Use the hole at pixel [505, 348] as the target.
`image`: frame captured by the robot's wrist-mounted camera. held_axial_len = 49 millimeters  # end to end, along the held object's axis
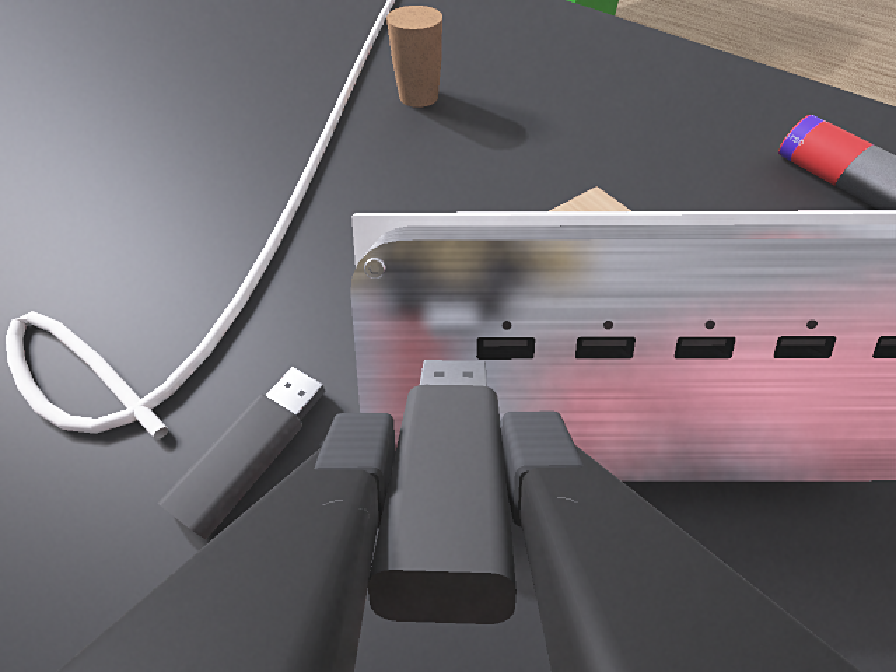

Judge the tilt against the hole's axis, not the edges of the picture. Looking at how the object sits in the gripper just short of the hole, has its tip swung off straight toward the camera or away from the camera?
Its tip has swung 4° toward the camera.
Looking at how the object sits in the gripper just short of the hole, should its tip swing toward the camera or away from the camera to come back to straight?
Its tip should swing 4° away from the camera.
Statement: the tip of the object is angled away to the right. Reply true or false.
true
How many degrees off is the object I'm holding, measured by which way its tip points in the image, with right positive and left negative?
3°
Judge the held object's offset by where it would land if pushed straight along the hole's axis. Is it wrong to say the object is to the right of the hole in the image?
Yes
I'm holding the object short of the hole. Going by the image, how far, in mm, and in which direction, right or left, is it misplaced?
11 mm, left
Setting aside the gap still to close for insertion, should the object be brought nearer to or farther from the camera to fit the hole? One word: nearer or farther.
farther
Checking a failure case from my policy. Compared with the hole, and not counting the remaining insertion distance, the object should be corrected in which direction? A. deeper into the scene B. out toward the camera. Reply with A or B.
A
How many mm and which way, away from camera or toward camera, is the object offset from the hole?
2 mm toward the camera.
